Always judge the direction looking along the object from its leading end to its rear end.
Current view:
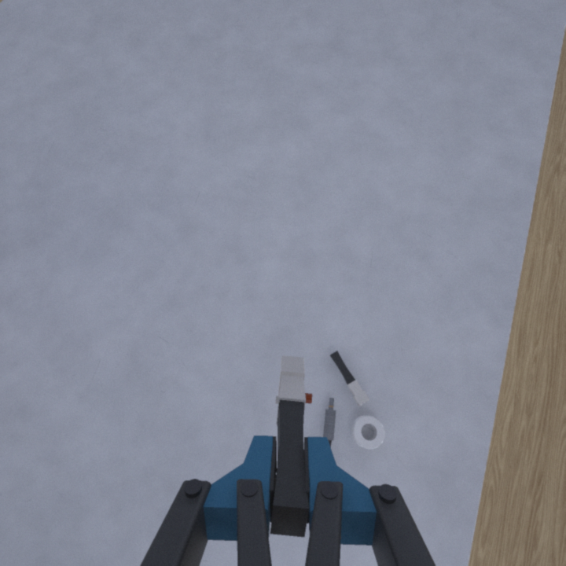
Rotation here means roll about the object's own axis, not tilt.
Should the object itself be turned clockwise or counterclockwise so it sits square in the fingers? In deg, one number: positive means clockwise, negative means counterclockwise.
5.4
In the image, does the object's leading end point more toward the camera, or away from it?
Away
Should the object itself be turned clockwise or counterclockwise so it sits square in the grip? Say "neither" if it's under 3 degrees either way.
Clockwise
